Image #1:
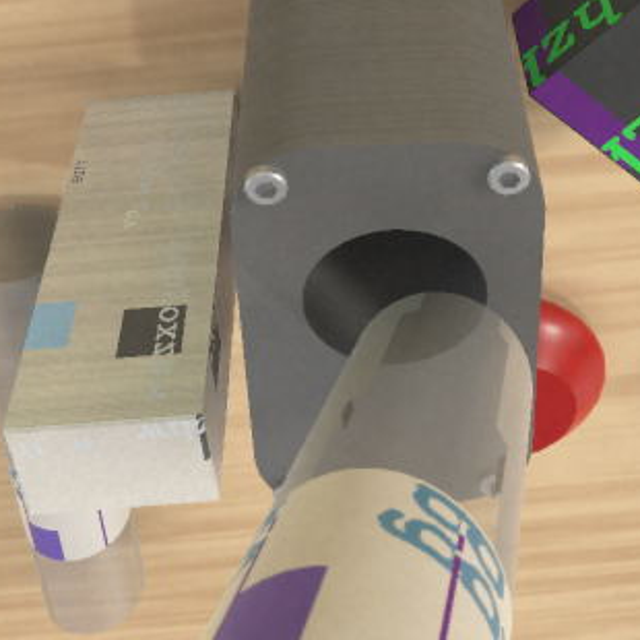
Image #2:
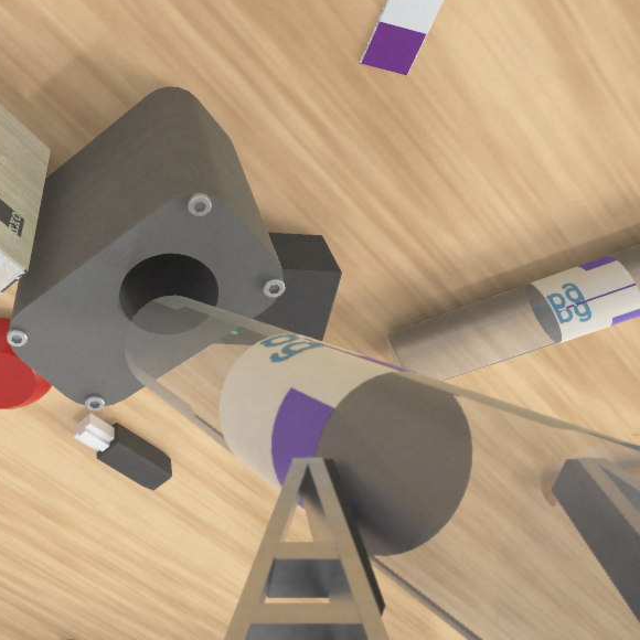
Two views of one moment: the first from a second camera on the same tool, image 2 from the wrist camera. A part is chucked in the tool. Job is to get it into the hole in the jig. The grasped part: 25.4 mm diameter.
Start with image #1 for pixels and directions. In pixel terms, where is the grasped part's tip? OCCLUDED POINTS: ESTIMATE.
(440, 381)
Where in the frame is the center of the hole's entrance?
(395, 299)
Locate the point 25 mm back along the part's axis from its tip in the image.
(418, 455)
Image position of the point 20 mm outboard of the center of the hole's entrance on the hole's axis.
(402, 415)
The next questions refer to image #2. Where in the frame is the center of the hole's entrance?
(168, 295)
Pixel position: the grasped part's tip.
(169, 343)
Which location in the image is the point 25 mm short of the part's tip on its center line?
(208, 363)
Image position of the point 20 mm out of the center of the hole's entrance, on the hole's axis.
(175, 343)
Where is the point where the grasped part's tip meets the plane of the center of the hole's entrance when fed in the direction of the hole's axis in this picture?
(167, 318)
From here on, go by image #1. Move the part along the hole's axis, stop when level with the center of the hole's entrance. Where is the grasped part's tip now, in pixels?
(435, 323)
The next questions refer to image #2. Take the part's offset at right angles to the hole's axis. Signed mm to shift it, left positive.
-1.3 mm
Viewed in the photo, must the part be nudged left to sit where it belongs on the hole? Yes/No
No
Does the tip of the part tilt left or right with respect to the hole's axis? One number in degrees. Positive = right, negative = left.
-19
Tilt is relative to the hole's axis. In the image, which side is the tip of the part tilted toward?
Left
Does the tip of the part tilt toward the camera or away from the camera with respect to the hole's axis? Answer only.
away
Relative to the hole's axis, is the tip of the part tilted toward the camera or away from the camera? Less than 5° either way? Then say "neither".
away
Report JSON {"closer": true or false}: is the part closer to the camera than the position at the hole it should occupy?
{"closer": false}
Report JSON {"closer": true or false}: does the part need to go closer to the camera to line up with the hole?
{"closer": true}
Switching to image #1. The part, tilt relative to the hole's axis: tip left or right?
right
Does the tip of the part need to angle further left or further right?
Further left
